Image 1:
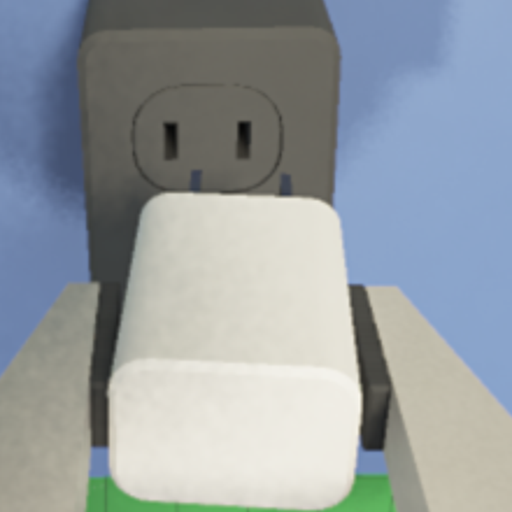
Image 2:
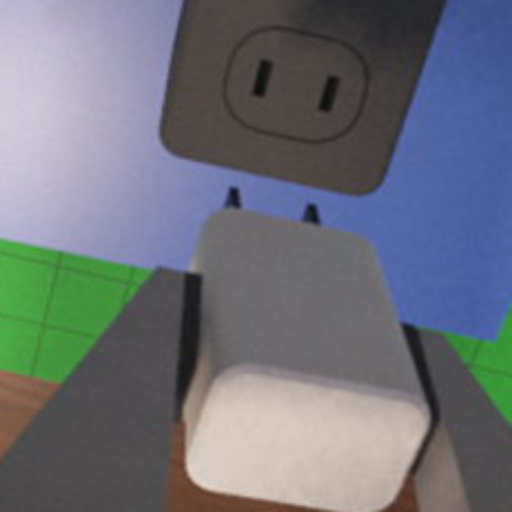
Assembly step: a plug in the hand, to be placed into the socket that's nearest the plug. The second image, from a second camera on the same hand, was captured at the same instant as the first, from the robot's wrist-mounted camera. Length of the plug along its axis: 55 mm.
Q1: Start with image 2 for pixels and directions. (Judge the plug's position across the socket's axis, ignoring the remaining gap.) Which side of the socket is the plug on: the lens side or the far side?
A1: the far side

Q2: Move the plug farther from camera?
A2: No

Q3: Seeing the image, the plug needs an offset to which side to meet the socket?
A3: The right

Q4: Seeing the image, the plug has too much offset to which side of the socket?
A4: The left

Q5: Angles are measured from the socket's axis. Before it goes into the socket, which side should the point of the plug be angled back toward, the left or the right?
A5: It should be angled back toward the right.
